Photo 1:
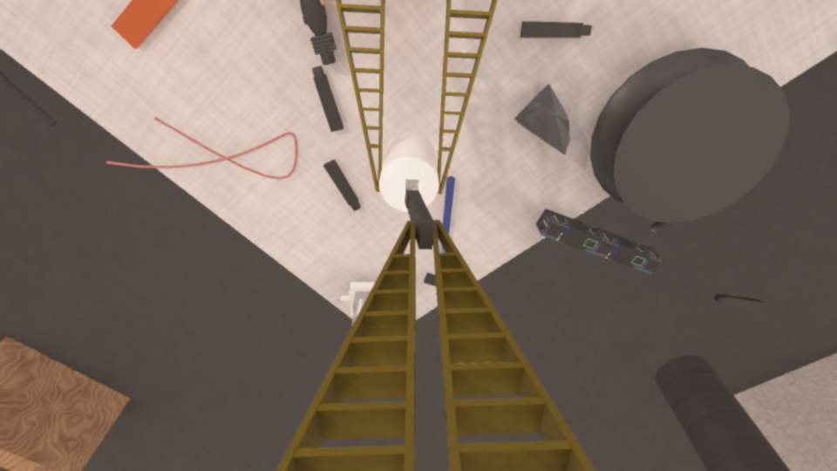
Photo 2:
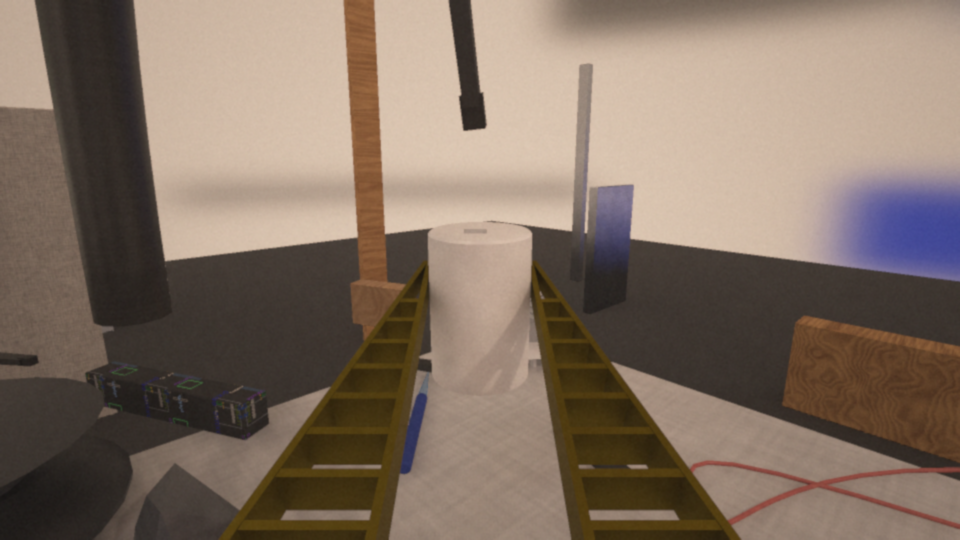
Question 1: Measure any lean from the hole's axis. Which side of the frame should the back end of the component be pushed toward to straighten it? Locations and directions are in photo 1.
Left

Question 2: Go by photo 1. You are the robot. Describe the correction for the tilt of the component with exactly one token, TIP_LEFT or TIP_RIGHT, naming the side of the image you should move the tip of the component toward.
TIP_RIGHT

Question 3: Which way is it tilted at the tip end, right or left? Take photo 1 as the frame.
left

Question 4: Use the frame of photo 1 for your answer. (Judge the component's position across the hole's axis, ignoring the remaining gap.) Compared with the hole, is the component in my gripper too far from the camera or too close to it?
It's too close to the camera.

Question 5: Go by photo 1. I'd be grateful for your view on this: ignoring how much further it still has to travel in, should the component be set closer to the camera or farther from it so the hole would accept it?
farther

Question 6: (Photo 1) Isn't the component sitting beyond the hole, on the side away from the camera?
No

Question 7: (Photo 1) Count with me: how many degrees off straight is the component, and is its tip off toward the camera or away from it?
7 degrees, away from the camera.

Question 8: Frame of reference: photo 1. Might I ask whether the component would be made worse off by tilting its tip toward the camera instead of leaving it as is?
No

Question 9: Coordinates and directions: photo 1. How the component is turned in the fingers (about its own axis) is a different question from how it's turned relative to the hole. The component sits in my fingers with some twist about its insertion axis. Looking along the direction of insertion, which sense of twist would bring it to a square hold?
Counterclockwise

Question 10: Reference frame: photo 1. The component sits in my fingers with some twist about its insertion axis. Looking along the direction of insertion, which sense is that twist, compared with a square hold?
Clockwise

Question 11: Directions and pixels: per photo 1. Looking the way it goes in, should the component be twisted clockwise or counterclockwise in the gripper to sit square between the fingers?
It should be twisted counterclockwise in the gripper.
